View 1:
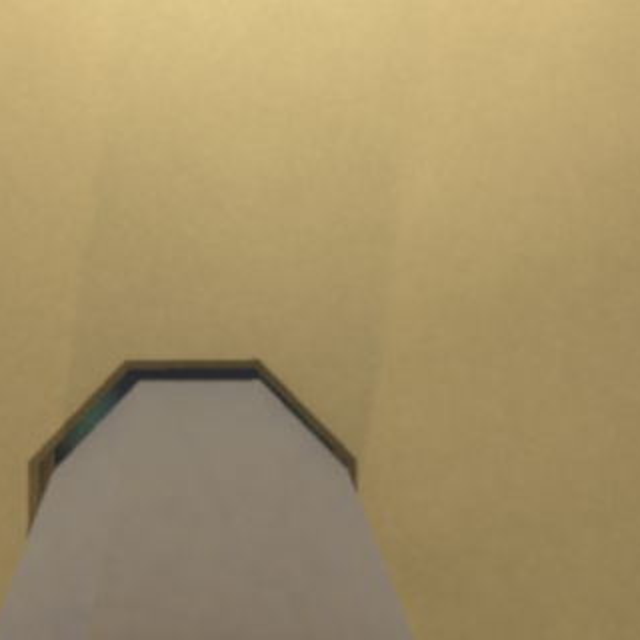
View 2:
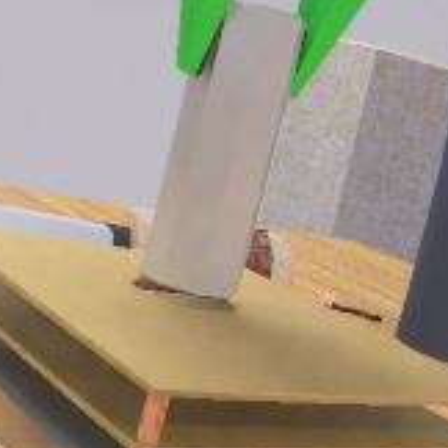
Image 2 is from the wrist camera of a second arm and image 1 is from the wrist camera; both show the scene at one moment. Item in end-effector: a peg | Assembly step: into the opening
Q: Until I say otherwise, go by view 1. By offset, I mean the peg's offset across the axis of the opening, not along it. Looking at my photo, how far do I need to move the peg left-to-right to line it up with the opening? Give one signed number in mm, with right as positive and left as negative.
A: -0.8 mm

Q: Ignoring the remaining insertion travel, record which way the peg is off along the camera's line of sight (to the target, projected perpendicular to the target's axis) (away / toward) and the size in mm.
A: Toward, 0.7 mm
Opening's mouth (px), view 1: (192, 532)
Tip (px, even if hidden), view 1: (200, 531)
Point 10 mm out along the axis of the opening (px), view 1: (192, 563)
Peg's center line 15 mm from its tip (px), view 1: (200, 581)
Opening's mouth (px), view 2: (185, 293)
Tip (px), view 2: (187, 286)
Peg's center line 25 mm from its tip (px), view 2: (208, 207)
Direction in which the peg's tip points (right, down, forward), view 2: [-0.23, 0.97, 0.10]
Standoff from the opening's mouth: 2.4 mm
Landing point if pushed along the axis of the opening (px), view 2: (185, 293)
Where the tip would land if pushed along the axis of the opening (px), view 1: (200, 524)
